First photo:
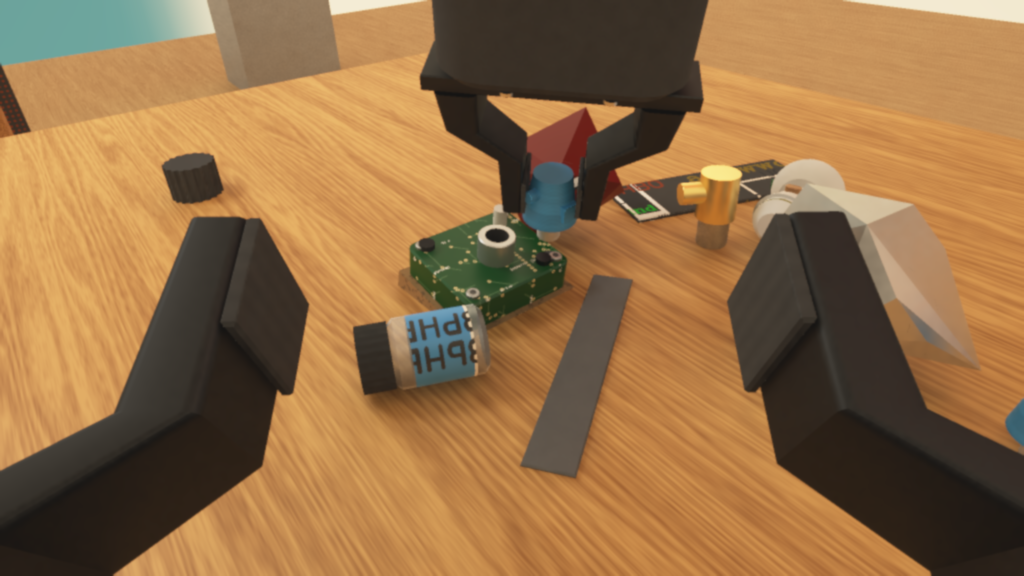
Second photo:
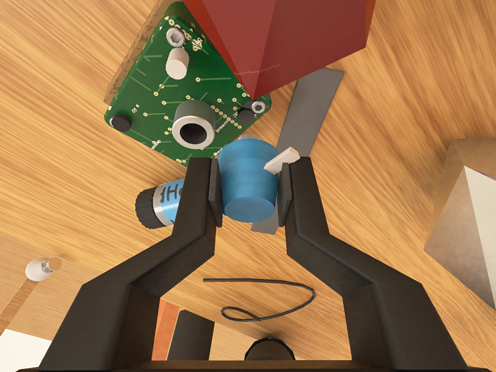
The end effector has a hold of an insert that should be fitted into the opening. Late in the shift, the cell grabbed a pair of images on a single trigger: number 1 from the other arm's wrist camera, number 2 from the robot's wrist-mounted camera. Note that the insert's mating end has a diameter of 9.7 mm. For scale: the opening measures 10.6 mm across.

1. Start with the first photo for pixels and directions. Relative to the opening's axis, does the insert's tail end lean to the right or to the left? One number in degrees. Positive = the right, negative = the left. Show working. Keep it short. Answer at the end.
Tip at (548,234)
30 mm back along its center line: (553,175)
If it were straight, that would be at (556,174)
The difference has a component of 3.7 px to the left
At about 2.53 px/mm, that's 3.7 / 2.53 = 1.5 mm
Its tail end leans asin(1.5 / 30) = 3° that way, so its tip points to the right
Final answer: -3
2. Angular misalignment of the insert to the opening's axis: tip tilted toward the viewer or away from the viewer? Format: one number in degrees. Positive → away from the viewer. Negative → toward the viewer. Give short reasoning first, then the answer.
Tip at (548,234)
30 mm back along its center line: (553,175)
If it were straight, that would be at (556,174)
The difference has a component of 1.6 px toward the viewer
At about 1.31 px/mm, that's 1.6 / 1.31 = 1.2 mm
Its tail end leans asin(1.2 / 30) = 2° that way, so its tip points away from the viewer
Final answer: 2
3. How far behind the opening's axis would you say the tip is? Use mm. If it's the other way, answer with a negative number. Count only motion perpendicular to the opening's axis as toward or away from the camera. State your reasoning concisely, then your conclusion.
The first photo: tip at (548,234), opening at (497,235)
The second photo: tip at (249,142), opening at (193,134)
Let g be the gap along the axis, d the offset away from the first photo's camera, and s the offset to the right in the first photo
s ≈ 21.7 mm
In the first photo it looks 2.0 mm out along the axis: 0.8 g + 0.59 d - 0.03 s = 2.0
In the second photo it looks -0.7 mm out along the axis: 0.64 g - 0.73 d - 0.24 s = -0.7
Solving: g = 4.8 mm, d = -2.0 mm
Final answer: -2.0
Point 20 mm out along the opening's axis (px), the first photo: (500,196)
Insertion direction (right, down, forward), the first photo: [-0.08, 0.75, 0.65]
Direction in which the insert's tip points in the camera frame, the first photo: [-0.03, 0.73, 0.68]
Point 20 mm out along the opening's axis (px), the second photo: (188,171)
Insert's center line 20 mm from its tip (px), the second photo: (249,182)
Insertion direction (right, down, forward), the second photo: [-0.05, -0.77, 0.63]
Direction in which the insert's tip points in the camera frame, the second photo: [0.00, -0.80, 0.60]
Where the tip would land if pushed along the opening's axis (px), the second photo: (248,134)
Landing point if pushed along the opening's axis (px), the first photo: (546,243)
